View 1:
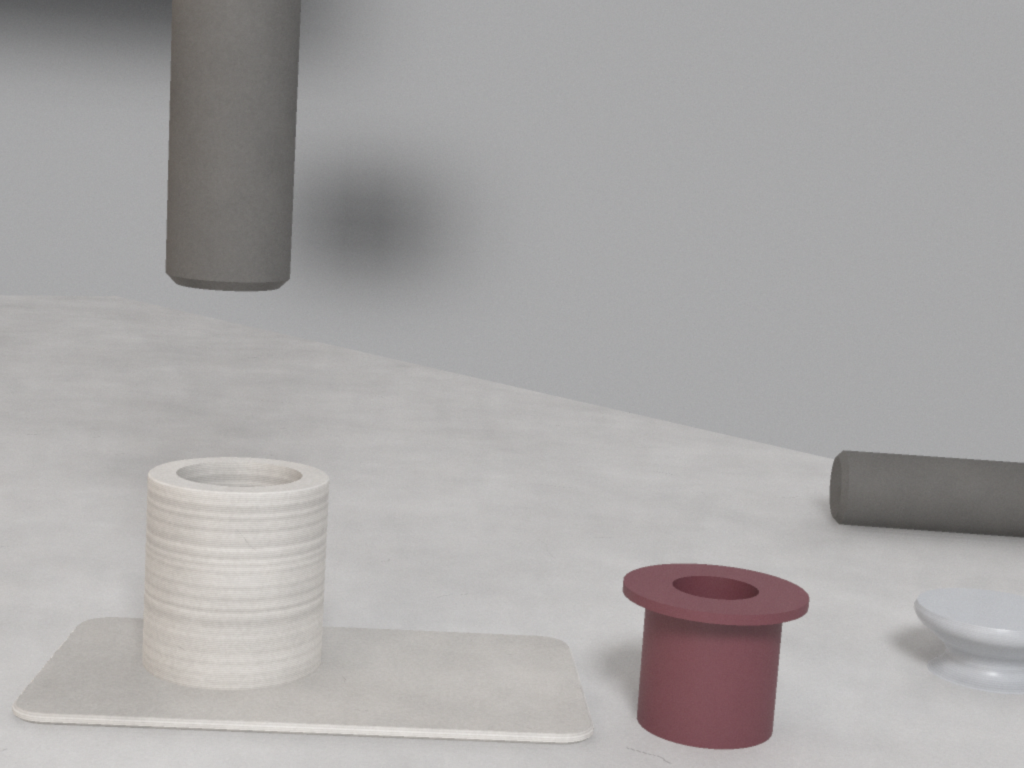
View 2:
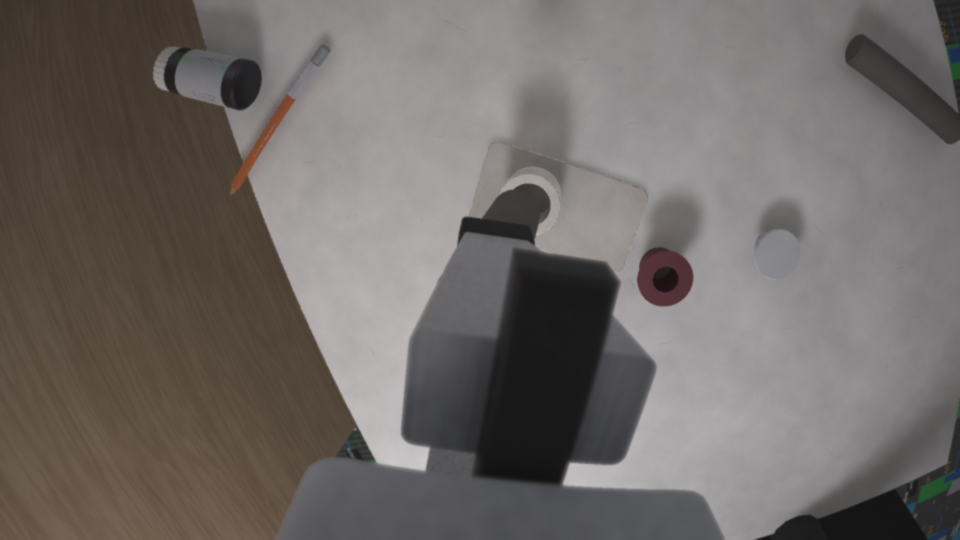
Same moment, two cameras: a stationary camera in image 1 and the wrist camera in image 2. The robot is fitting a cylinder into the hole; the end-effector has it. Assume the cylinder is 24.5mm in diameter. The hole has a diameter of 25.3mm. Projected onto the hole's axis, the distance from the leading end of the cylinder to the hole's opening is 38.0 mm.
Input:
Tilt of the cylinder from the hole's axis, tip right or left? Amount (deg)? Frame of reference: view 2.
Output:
right, 0.5°

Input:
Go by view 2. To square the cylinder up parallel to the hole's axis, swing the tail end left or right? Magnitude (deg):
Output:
right, 0.5°

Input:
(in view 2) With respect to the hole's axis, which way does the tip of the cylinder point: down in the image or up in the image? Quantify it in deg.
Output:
up, 2.3°

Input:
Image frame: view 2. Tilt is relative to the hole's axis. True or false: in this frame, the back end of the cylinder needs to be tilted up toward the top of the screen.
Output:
True

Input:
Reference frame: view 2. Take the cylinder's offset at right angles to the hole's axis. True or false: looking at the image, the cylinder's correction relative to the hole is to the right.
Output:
True

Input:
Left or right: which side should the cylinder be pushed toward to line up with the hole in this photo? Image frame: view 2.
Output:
right

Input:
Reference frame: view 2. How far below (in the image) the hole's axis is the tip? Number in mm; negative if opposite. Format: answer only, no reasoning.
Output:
-3

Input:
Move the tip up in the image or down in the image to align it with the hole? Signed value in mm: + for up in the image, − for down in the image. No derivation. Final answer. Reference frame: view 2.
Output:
-3
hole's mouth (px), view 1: (239,473)
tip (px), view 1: (228,285)
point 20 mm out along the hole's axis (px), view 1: (243,376)
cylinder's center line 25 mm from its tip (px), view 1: (232,159)
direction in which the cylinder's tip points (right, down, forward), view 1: [-0.07, 0.98, 0.17]
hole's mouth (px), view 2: (528,205)
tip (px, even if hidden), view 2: (516,212)
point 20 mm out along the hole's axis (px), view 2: (525,211)
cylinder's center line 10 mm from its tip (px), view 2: (513,217)
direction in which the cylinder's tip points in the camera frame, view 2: [0.18, -0.34, 0.92]
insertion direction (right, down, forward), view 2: [0.17, -0.30, 0.94]
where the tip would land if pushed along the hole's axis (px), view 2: (522,199)
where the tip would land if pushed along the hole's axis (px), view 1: (221,470)
